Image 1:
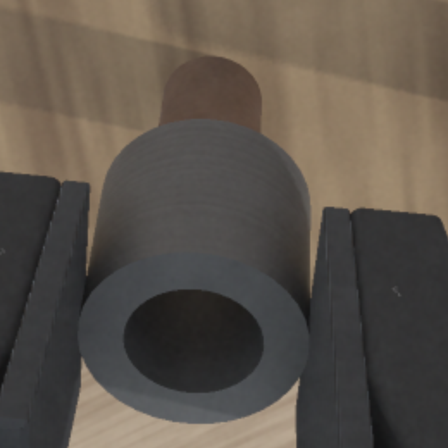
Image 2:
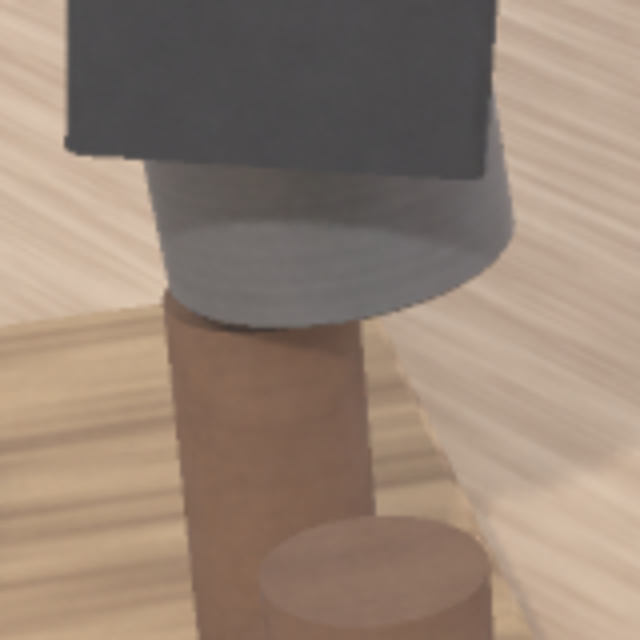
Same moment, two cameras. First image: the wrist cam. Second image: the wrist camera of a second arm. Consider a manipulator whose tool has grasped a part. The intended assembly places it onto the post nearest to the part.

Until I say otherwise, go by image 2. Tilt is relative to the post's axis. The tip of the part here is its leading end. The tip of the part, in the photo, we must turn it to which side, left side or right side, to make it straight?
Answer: left
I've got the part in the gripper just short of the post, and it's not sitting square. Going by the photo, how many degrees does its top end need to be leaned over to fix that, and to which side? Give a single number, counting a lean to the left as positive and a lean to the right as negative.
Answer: -5°
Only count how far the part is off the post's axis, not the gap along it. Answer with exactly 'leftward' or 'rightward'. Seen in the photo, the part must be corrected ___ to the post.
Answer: leftward
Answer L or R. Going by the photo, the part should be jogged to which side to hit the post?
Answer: L
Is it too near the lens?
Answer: Yes
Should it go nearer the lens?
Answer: No
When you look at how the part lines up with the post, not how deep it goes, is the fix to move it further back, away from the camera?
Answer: Yes
